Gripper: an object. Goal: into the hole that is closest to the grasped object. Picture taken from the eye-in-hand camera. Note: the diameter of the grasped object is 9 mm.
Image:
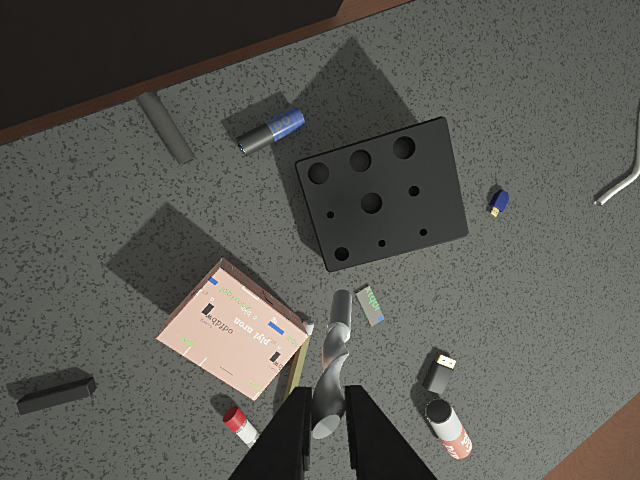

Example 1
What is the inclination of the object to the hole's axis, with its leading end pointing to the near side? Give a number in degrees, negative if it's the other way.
0
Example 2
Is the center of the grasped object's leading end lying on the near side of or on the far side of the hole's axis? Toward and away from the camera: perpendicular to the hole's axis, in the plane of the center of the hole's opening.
Near side
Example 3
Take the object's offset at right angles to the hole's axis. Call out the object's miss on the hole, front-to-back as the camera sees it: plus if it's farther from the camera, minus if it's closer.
-2 mm
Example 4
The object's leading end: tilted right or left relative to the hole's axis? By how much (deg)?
Right, 4°
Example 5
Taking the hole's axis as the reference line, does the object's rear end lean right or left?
Left
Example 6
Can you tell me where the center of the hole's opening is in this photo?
(341, 254)
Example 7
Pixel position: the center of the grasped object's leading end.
(342, 297)
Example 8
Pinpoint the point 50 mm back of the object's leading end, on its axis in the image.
(333, 366)
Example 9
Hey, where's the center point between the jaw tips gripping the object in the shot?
(328, 394)
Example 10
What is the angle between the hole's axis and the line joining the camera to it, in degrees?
16°
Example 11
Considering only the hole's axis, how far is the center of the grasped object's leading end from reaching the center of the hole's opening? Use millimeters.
Hard to tell at this size: roughly 75 to 98 mm. A closer look would help.
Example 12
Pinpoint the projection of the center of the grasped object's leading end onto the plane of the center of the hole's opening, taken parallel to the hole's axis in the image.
(341, 252)
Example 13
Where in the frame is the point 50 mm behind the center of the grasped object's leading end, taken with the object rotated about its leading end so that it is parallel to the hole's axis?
(343, 366)
